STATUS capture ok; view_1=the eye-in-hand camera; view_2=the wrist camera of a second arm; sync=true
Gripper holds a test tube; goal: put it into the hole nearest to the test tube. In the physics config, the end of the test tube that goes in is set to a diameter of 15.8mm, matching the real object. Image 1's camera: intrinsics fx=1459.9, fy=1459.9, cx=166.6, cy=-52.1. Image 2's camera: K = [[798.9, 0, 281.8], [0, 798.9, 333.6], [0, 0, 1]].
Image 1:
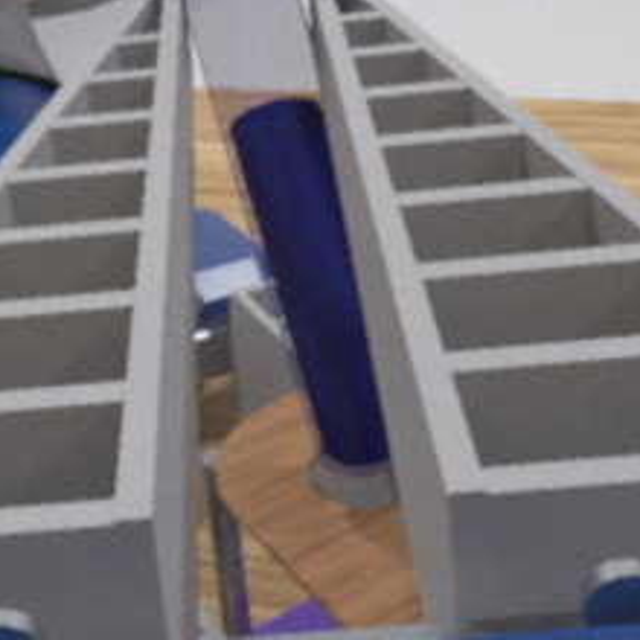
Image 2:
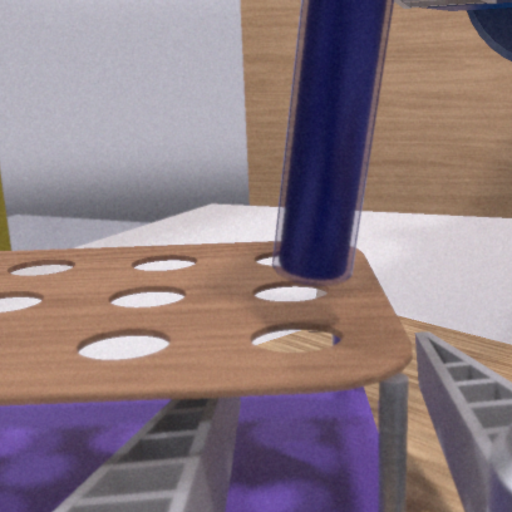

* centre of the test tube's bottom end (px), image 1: (368, 444)
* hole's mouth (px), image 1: (363, 470)
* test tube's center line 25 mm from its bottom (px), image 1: (327, 302)
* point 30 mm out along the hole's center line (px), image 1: (348, 302)
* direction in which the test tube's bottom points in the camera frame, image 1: [0.27, 0.92, 0.28]
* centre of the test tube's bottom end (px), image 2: (311, 273)
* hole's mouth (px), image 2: (296, 336)
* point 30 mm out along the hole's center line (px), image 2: (292, 178)
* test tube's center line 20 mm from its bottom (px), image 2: (324, 172)
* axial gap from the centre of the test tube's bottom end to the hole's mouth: 10.5 mm
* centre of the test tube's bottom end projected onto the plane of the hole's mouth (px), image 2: (312, 324)
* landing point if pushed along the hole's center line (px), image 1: (373, 503)

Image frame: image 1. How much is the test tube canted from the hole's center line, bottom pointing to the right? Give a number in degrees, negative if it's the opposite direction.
9

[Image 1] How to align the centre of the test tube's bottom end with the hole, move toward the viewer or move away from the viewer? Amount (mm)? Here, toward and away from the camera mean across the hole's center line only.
away, 7.9 mm
